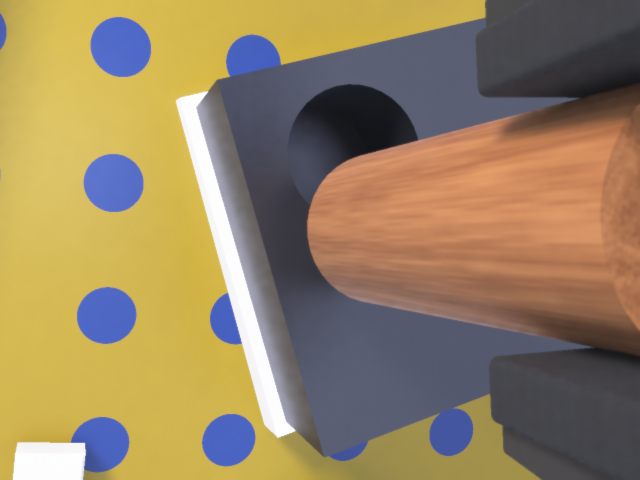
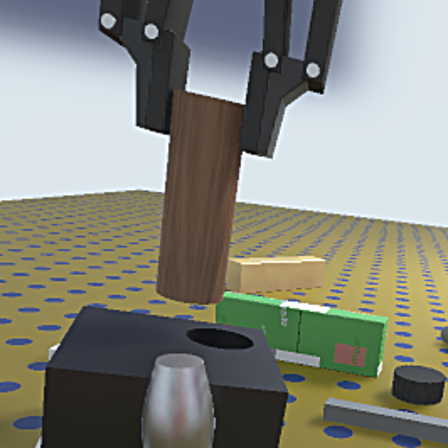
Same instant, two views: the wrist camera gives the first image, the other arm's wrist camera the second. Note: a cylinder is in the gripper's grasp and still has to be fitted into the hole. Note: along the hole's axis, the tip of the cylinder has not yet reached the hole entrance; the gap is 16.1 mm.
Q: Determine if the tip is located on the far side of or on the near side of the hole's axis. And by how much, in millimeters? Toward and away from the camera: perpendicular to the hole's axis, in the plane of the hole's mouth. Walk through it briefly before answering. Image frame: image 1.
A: Image 1: tip at [377, 228], hole at [355, 154]
Image 2: tip at [189, 294], hole at [220, 338]
Let g be the gap along the axis, d the offset away from image 1's camera, and s the offset downward in image 1
s ≈ 15.0 mm
In image 1 it looks -0.3 mm out along the axis: 0.34 g + 0.93 d - 0.13 s = -0.3
In image 2 it looks 16.6 mm out along the axis: 0.96 g - 0.28 d = 16.6
Solving: g = 16.1 mm, d = -4.1 mm
So: Near side, 4.1 mm
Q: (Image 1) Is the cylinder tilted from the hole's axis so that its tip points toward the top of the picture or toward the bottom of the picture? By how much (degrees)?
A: Up, 1°
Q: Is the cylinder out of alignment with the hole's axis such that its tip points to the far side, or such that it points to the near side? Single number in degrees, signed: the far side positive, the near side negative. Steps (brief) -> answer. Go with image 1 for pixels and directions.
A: If it were straight, the cylinder would be seen about 21° from end-on
It's seen about 24° from end-on
Its tail end leans 24 - 21 = 3° to the far side, so its tip points to the near side
So: -3
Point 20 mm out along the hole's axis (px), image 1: [391, 142]
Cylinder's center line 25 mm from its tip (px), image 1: [443, 226]
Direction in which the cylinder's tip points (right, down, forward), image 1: [-0.34, 0.00, 0.94]
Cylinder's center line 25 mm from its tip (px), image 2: [196, 235]
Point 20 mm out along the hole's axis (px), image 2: [227, 293]
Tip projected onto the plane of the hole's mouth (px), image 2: [185, 330]
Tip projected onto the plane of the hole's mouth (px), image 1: [349, 229]
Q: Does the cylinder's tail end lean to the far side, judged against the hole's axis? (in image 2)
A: No
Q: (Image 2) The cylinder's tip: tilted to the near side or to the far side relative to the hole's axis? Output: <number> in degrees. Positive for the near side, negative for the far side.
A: -3
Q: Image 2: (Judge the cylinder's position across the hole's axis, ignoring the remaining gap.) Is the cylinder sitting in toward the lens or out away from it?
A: out
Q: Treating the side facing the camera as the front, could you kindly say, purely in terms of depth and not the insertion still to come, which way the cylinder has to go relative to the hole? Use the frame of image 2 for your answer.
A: Toward the front
